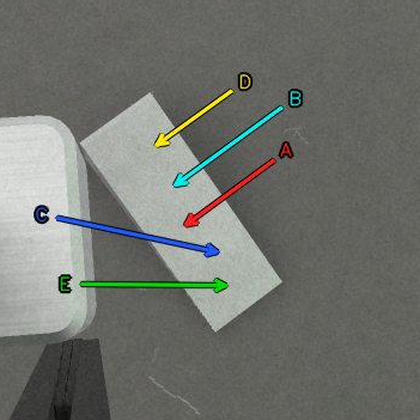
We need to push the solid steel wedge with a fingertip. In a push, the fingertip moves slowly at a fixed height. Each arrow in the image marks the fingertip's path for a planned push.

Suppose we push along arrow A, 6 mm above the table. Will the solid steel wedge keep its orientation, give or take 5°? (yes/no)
no
